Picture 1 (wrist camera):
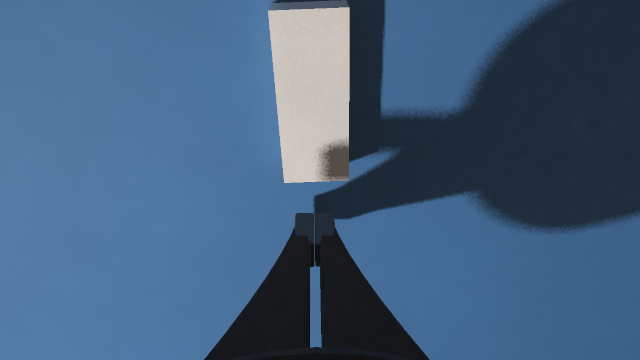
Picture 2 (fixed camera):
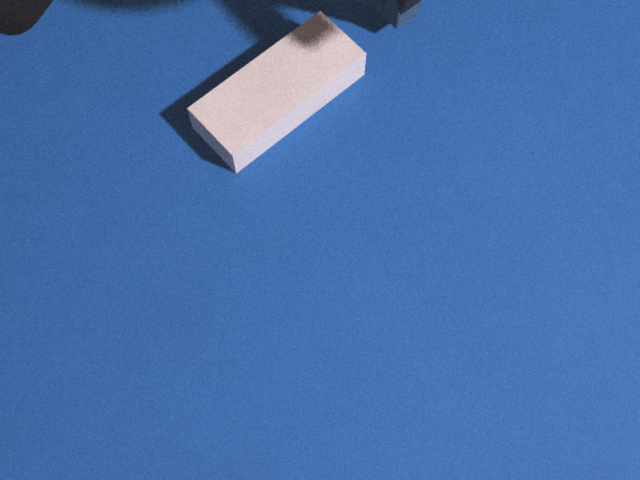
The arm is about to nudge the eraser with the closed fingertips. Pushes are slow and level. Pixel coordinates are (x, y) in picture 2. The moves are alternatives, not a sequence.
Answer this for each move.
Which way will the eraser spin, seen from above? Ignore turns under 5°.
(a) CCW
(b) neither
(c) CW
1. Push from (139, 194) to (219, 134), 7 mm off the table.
b
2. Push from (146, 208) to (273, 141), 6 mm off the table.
a
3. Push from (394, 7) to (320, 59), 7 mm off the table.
b
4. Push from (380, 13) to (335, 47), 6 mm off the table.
b
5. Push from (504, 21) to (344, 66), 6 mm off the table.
b
